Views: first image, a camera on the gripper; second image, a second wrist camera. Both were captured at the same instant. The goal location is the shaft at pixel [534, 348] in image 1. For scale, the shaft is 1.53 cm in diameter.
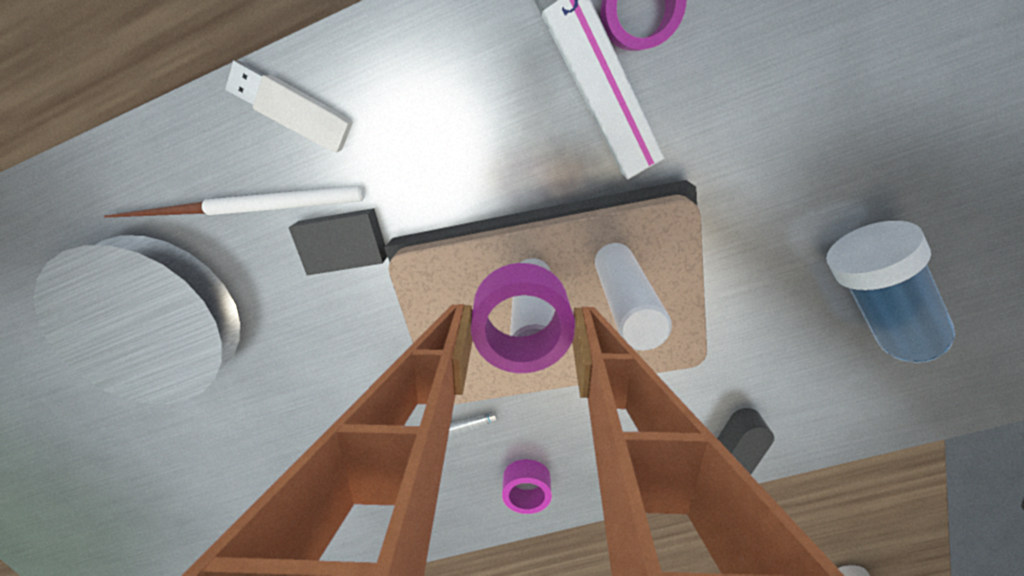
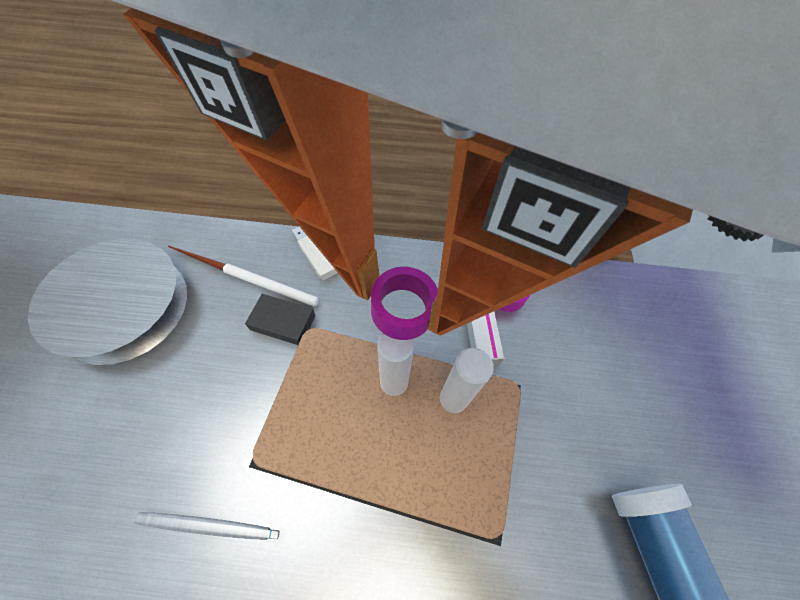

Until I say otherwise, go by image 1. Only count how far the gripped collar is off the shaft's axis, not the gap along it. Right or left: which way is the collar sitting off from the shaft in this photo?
left

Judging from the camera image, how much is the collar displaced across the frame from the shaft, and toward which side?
4 mm toward the left

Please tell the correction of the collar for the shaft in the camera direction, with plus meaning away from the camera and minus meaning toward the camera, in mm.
+14 mm

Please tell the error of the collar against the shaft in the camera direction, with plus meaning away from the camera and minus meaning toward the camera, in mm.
-14 mm

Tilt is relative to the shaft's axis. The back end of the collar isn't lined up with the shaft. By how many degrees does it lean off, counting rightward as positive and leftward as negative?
+3°

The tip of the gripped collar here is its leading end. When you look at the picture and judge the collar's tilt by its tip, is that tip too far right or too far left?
The tip is too far left.

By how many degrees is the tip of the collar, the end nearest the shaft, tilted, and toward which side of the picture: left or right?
3° to the left
